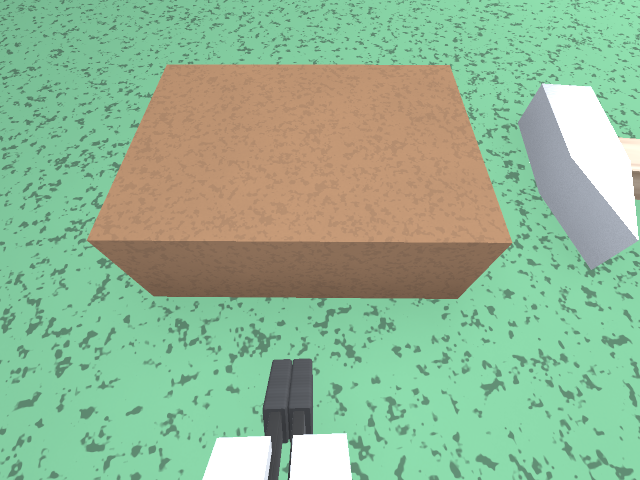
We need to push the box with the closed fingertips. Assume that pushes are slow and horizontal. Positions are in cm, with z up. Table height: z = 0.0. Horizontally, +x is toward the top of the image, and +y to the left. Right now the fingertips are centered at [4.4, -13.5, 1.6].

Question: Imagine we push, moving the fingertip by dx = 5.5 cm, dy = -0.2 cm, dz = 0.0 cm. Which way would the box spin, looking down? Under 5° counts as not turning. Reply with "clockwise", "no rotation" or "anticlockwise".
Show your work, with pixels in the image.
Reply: The push goes from [293, 374] to [303, 244].
In the image, it goes mostly up.
The center of mass is at [306, 177]. Projected to the push's height, it's at [307, 190].
The push's line passes through the center of mass.
Pushing up, through the center of mass, slides it with almost no turn.
Answer: no rotation

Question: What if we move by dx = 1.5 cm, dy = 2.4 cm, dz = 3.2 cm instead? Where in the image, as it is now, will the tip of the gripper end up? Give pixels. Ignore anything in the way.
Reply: [207, 306]
